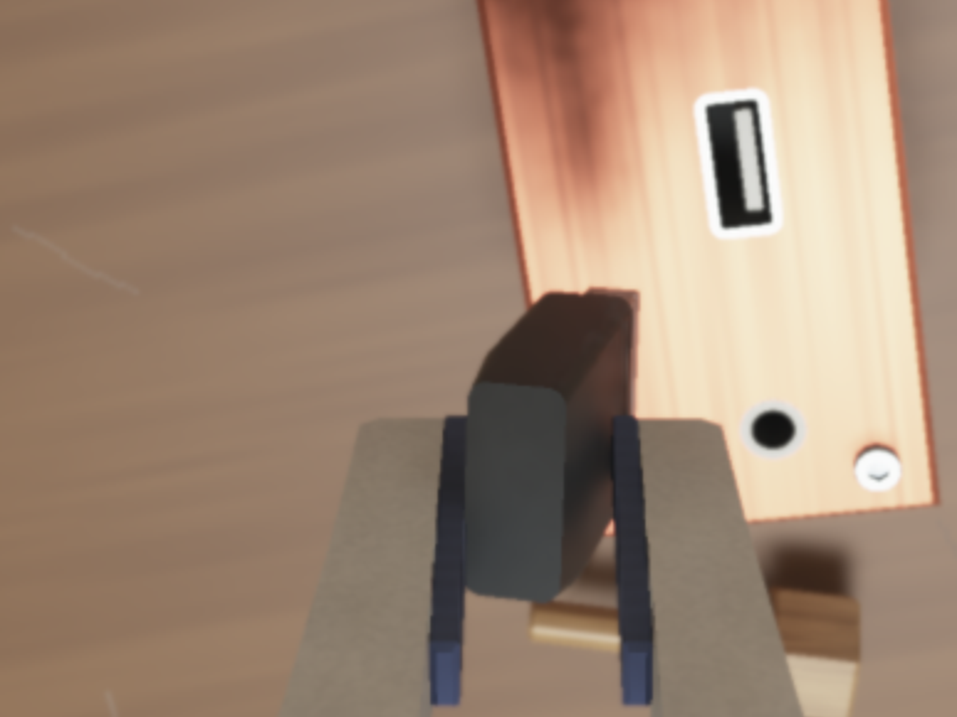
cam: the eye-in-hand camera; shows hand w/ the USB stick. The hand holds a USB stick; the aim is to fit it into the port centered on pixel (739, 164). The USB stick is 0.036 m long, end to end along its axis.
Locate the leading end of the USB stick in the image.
[611, 357]
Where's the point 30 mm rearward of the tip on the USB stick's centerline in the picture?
[531, 468]
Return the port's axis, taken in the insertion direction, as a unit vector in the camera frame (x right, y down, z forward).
[0.06, -0.32, 0.95]
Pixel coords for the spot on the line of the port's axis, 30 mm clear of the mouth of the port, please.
[746, 313]
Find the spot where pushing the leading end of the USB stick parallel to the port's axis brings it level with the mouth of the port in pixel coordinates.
[618, 261]
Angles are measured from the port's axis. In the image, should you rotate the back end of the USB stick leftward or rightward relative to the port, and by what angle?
Rightward, 9°
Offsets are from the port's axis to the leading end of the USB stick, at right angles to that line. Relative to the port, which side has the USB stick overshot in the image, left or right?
Left
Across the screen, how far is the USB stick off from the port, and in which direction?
10.7 mm to the left
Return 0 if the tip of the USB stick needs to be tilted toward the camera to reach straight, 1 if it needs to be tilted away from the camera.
0
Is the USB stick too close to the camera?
No.
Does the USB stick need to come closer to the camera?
Yes.
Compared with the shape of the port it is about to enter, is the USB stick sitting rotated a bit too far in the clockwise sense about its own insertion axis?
Yes
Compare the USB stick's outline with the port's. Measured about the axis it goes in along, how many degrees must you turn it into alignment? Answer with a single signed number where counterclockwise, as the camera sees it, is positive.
+8 degrees
